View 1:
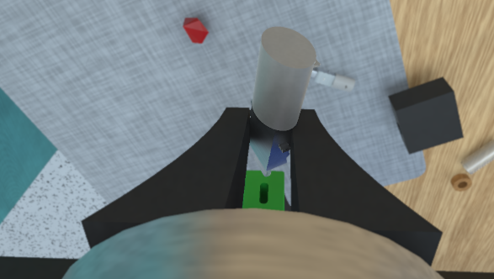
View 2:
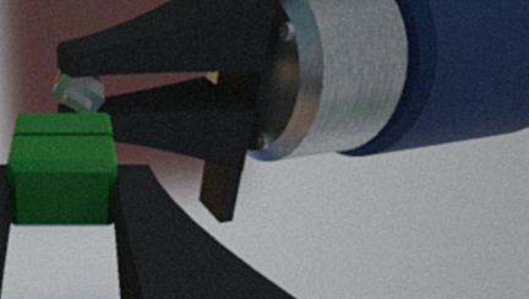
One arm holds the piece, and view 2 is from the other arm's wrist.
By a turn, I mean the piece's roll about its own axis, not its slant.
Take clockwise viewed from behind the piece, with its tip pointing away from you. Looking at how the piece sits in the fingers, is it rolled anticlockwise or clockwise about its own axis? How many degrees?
31° anticlockwise

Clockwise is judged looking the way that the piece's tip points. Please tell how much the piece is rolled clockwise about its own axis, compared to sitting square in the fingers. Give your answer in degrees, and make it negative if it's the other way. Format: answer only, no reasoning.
-31

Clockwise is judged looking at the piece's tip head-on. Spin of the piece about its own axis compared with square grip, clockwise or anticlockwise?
Clockwise

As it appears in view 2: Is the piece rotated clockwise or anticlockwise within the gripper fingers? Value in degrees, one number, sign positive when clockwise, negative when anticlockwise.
31

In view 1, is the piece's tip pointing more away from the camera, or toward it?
Away
